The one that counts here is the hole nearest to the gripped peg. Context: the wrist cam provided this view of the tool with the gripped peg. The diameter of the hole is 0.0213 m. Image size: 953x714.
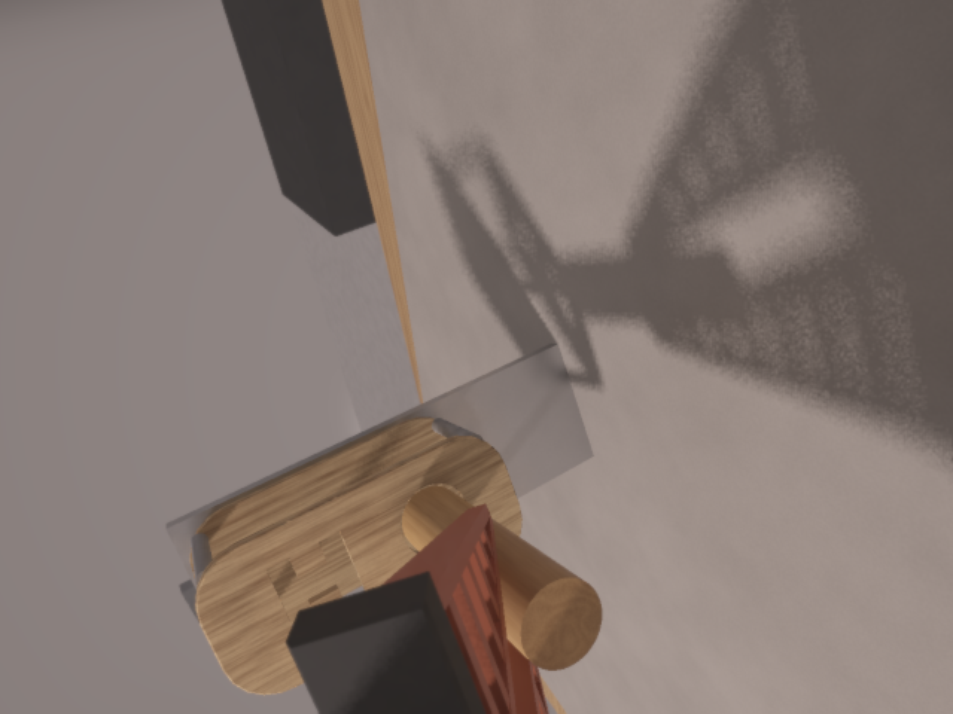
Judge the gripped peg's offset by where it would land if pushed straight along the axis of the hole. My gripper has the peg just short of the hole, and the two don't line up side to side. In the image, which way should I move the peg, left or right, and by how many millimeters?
Right, 2 mm

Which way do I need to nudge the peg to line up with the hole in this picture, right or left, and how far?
Right, 2 mm

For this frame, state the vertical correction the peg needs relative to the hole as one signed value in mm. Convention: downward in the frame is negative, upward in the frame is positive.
-2 mm

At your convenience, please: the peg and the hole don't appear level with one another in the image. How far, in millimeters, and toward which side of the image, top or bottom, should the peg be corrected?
Toward the bottom, 2 mm
